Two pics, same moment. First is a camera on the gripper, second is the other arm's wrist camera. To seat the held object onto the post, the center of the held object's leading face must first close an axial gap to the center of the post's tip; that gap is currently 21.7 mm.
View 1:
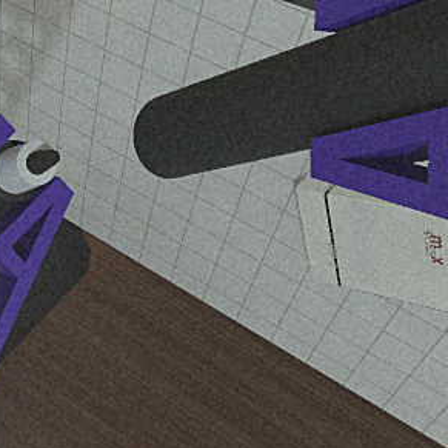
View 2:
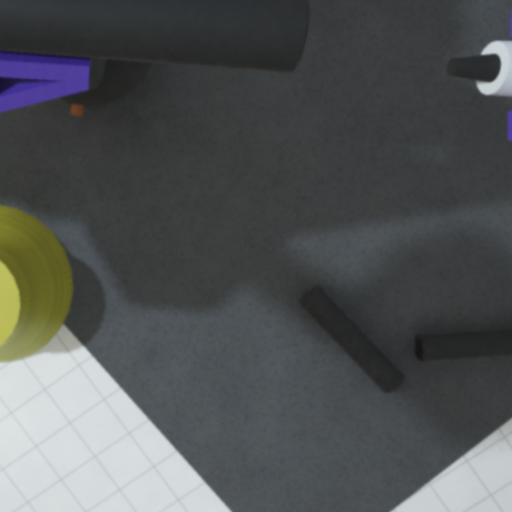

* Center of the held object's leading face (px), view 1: [167, 137]
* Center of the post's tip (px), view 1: [53, 157]
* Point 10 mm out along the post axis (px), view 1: [80, 147]
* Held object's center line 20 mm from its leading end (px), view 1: [270, 108]
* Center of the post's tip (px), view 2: [451, 66]
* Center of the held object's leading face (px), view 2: [297, 32]
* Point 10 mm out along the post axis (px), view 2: [387, 64]
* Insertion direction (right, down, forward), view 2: [0.99, 0.00, 0.10]
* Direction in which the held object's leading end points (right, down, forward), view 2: [1.00, 0.07, 0.03]
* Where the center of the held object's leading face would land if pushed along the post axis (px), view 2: [432, 37]
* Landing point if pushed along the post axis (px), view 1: [96, 159]
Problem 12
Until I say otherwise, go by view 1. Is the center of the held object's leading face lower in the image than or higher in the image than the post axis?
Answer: Lower
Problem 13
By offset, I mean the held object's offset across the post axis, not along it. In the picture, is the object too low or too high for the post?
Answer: It's too low in the picture.
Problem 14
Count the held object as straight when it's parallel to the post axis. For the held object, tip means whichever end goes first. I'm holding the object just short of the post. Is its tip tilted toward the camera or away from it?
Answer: Toward the camera.
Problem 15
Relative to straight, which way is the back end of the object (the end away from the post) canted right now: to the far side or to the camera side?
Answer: Far side
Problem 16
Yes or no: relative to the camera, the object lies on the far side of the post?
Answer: Yes
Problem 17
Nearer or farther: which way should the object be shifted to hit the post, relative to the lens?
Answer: Nearer
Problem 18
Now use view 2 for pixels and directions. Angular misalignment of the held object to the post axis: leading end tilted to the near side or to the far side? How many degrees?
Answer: 5 degrees to the near side
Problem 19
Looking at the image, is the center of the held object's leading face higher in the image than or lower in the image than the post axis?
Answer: Higher
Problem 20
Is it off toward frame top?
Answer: Yes
